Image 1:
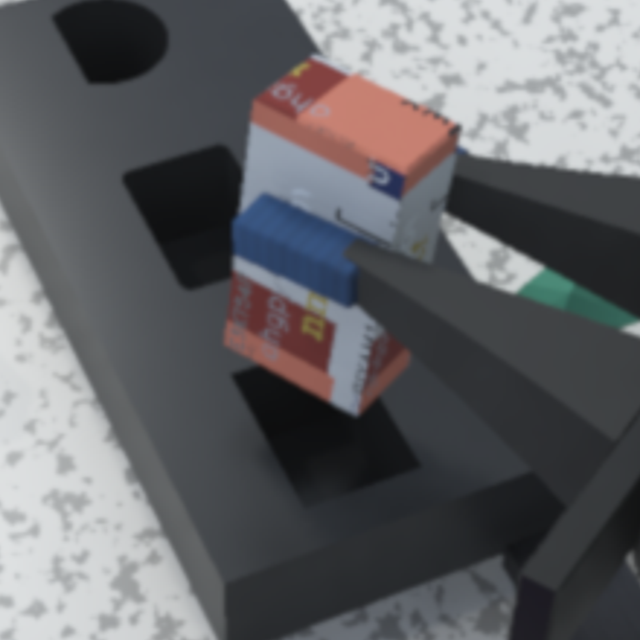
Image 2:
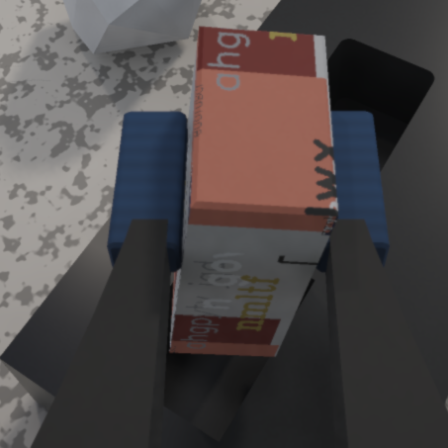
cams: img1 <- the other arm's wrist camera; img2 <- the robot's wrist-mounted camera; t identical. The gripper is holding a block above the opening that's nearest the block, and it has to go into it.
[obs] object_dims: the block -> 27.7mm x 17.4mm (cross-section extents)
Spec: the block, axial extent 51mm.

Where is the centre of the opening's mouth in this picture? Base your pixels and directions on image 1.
(324, 419)
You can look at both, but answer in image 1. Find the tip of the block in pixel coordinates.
(316, 357)
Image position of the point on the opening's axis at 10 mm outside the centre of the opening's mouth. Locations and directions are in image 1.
(325, 384)
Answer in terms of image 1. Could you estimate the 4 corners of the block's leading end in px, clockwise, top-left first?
(229, 346), (279, 302), (402, 367), (355, 415)
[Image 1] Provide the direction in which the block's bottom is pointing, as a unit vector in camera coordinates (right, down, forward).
[-0.13, 0.64, 0.76]
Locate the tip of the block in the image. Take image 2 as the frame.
(224, 276)
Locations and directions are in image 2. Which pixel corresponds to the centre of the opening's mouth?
(215, 324)
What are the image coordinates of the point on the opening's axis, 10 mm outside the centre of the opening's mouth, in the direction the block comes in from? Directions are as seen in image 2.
(210, 302)
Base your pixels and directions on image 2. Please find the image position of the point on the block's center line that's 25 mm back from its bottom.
(240, 208)
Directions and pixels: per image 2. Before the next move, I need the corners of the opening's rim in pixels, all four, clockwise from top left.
(213, 224), (315, 280), (219, 442), (110, 370)
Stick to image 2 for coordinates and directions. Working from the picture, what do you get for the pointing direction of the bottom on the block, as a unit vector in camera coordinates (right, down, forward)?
[-0.12, 0.61, 0.78]
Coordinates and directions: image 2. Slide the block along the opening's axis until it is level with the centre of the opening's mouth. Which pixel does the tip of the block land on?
(229, 304)
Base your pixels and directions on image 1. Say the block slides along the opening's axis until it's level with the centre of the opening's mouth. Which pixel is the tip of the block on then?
(314, 401)
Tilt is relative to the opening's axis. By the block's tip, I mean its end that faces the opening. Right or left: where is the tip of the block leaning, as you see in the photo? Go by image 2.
left
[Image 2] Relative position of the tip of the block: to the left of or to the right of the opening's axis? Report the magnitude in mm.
3 mm right
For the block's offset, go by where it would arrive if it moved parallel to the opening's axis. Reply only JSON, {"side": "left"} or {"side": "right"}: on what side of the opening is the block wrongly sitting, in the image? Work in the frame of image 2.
{"side": "right"}
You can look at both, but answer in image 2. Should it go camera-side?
Yes.
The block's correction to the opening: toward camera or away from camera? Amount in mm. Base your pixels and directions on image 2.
Toward camera, 3 mm.
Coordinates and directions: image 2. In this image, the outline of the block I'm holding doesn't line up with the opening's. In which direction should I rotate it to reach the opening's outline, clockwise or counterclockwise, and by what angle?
Clockwise, 31.8°.
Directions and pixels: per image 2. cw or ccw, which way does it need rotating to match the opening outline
cw
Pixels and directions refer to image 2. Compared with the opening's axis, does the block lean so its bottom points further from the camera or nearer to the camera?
further
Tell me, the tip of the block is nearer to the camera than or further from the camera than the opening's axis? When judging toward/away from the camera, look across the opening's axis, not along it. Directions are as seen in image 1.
further
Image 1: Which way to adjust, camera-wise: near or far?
Near.
